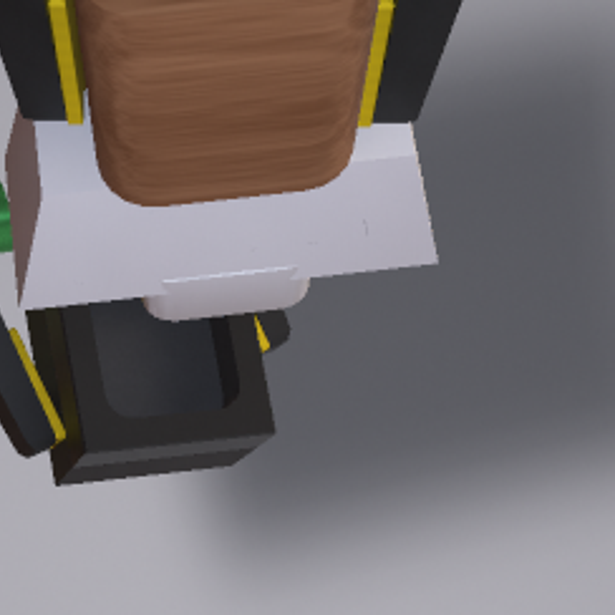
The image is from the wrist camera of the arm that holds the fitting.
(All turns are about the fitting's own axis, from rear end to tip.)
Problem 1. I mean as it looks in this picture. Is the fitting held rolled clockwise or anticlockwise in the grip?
Anticlockwise
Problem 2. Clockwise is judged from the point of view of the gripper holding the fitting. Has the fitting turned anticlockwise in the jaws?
Yes
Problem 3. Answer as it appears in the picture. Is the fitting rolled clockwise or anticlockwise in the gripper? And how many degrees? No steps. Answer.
Anticlockwise, 7.8°
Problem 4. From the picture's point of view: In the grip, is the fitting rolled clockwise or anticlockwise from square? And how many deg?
Anticlockwise, 7.8°
